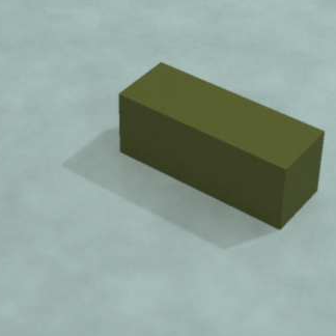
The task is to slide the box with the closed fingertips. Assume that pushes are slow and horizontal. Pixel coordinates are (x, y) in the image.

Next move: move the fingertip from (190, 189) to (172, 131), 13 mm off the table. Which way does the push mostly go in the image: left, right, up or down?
up

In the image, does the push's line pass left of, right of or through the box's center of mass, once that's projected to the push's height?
Left of it

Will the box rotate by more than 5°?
Yes
